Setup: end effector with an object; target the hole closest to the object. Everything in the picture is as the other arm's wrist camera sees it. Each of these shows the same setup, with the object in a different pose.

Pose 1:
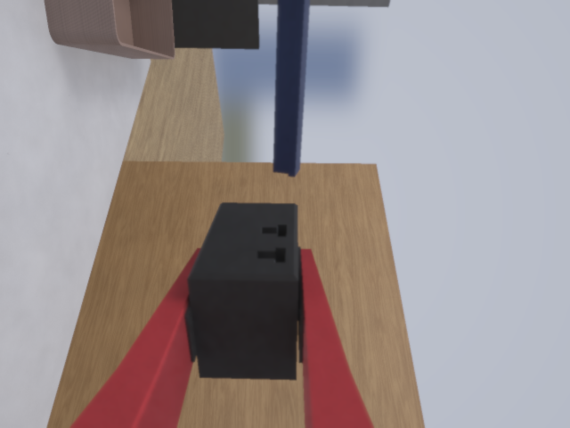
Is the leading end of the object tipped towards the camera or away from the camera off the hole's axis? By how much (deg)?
away, 0.4 degrees

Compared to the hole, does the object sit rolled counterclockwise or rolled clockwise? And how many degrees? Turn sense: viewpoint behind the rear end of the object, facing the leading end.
clockwise, 12.3 degrees

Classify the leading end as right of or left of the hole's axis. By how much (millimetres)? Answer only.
right, 3.7 mm
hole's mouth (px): [273, 230]
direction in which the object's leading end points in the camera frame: [-0.04, 0.90, 0.43]

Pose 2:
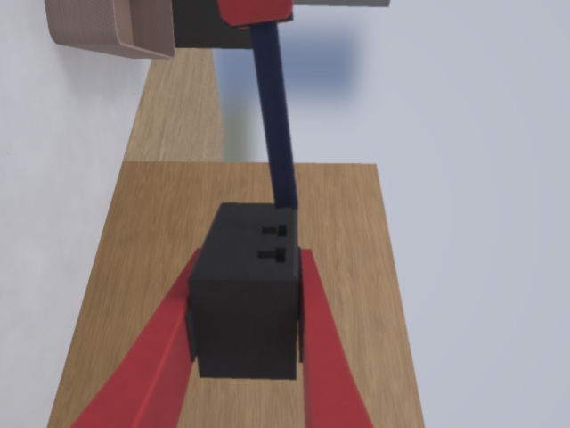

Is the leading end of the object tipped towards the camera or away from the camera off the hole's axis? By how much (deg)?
towards, 3.9 degrees

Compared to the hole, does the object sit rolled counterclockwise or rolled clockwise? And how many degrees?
0.0 degrees

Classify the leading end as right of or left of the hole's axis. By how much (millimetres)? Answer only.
right, 4.0 mm
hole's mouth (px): [273, 230]
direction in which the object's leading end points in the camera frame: [0.12, 0.92, 0.36]

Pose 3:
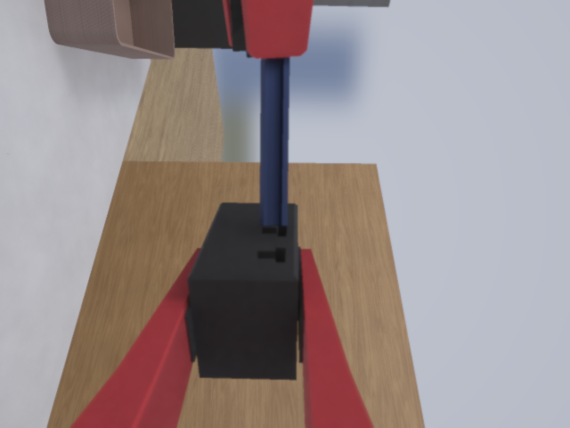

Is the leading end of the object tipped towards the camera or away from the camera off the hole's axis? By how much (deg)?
towards, 20.9 degrees

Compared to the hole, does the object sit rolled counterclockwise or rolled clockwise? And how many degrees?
counterclockwise, 29.3 degrees

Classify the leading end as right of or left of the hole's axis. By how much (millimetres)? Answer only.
left, 0.6 mm
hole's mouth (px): [273, 230]
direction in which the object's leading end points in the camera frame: [-0.01, 1.00, 0.07]

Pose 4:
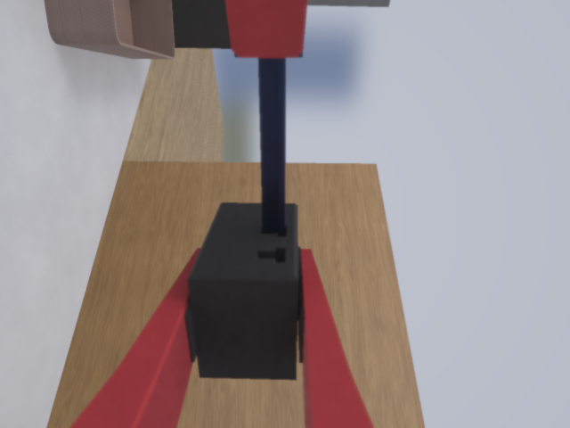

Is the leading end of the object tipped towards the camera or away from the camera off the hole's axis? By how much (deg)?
0.0 degrees

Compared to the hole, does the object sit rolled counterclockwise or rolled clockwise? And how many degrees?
0.0 degrees

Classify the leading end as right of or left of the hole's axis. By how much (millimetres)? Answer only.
0.0 mm
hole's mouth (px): [273, 230]
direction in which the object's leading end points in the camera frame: [0.00, 0.90, 0.43]

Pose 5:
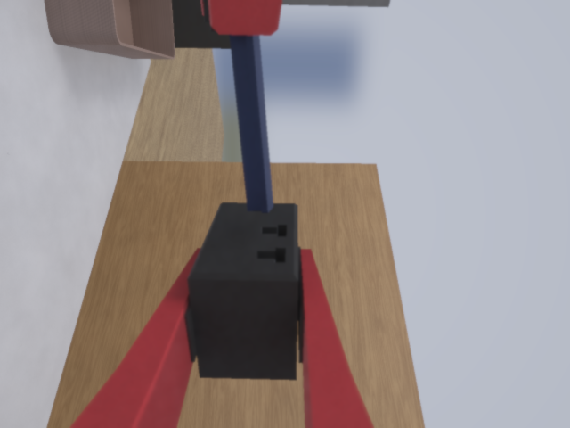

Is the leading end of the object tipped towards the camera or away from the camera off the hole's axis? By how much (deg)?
towards, 9.2 degrees

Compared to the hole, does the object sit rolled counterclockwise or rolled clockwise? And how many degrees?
clockwise, 9.9 degrees

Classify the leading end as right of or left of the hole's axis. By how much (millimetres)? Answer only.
left, 4.3 mm
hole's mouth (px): [273, 230]
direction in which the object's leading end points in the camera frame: [0.07, 0.96, 0.28]

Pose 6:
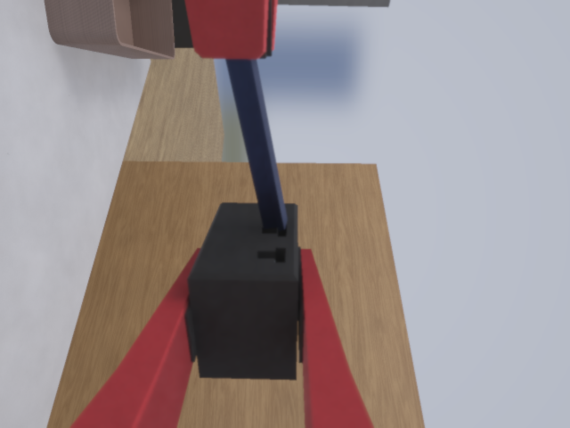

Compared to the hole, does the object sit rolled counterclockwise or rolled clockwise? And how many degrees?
clockwise, 6.2 degrees

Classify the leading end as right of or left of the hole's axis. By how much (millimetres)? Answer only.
right, 0.4 mm
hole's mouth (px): [273, 230]
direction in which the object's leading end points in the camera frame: [0.17, 0.89, 0.42]

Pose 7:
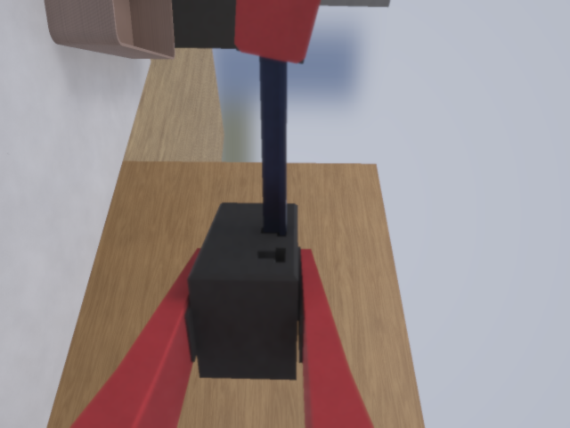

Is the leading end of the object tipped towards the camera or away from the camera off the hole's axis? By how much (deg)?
0.0 degrees

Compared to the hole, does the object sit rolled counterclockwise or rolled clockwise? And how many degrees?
0.0 degrees

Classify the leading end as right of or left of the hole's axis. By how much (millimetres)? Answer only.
right, 0.3 mm
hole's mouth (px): [273, 230]
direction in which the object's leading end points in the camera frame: [0.00, 0.90, 0.43]

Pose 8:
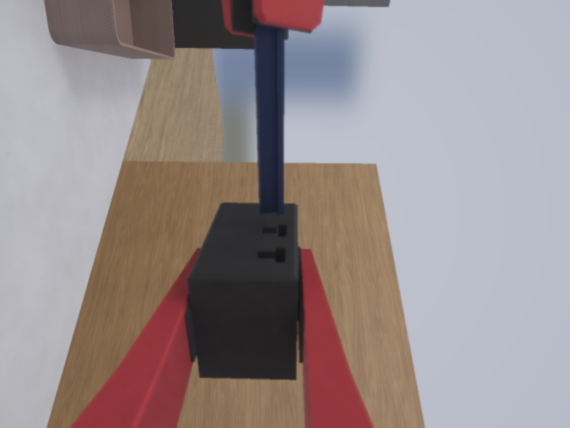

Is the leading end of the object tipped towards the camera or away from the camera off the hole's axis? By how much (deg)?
0.0 degrees

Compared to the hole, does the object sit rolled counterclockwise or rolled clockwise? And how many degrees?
counterclockwise, 14.1 degrees

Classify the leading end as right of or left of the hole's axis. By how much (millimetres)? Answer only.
left, 0.9 mm
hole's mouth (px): [273, 230]
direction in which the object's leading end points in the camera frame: [0.00, 0.90, 0.43]
